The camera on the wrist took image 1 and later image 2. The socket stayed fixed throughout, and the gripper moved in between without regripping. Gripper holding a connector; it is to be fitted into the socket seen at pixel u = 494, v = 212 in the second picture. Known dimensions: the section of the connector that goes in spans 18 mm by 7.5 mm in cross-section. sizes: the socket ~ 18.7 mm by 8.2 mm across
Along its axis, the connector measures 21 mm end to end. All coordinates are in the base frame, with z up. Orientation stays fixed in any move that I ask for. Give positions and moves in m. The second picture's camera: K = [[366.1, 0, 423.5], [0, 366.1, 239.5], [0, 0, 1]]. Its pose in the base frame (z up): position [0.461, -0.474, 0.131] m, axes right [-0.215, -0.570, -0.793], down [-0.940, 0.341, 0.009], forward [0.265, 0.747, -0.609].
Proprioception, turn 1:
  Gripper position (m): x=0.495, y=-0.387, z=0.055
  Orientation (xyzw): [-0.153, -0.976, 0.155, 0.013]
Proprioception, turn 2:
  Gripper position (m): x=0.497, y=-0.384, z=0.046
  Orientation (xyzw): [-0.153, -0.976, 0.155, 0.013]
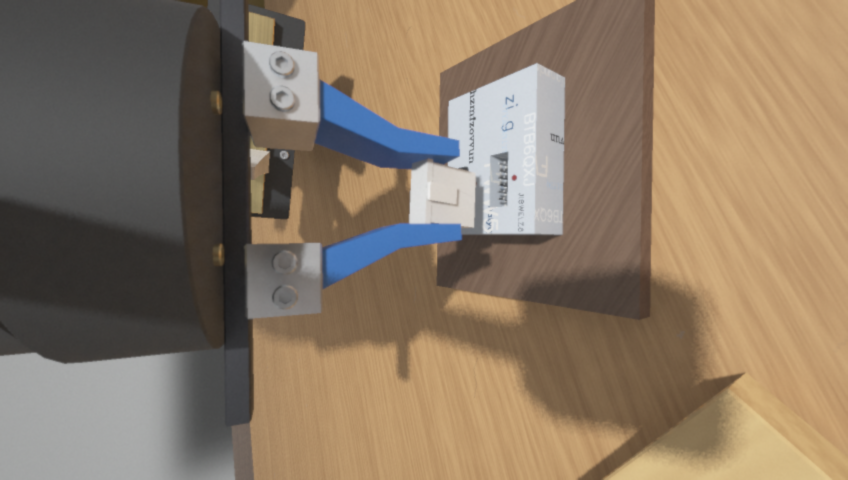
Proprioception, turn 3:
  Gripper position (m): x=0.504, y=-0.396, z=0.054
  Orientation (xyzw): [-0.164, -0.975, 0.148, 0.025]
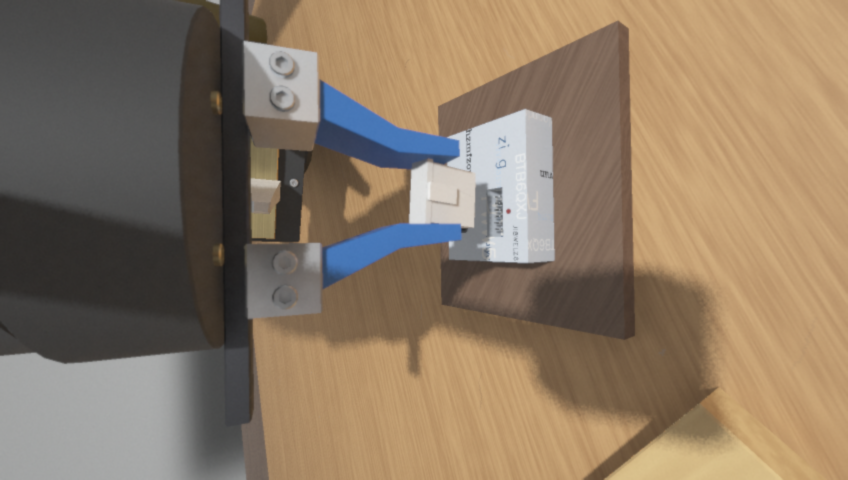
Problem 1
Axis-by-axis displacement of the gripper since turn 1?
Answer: x=0.009, y=-0.009, z=-0.001
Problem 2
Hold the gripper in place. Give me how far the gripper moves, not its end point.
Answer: x=0.000, y=0.000, z=0.000
